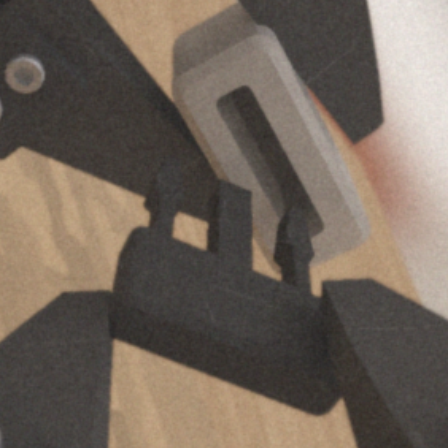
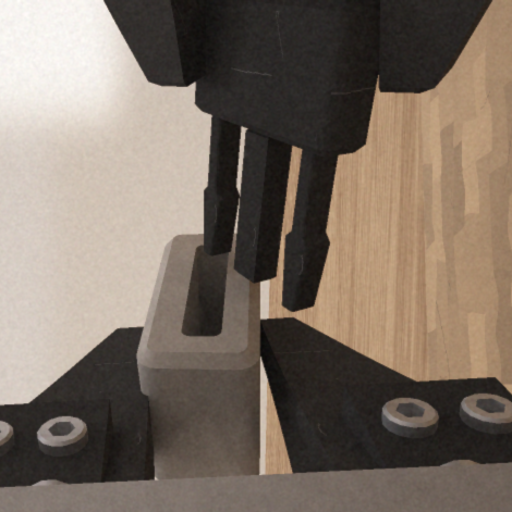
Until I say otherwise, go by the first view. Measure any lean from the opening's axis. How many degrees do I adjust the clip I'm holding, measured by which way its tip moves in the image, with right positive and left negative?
-3.9°
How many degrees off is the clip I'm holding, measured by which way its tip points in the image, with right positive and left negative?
3.9°
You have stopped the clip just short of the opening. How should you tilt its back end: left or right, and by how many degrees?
Right, 3.9°
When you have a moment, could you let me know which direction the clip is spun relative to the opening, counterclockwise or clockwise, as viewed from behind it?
Counterclockwise
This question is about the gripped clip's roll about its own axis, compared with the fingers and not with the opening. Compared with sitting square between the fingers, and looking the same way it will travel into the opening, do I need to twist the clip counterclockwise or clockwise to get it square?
counterclockwise
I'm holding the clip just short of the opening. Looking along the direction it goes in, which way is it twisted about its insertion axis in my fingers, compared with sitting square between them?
Clockwise
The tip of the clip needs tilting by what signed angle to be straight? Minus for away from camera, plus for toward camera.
-5.9°
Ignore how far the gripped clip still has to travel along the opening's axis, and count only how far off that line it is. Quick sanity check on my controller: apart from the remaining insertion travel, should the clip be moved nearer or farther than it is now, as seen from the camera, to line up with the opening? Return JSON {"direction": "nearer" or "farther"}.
{"direction": "nearer"}
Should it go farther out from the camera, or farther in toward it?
Farther in toward the camera, 2.3 mm.
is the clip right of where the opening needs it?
no
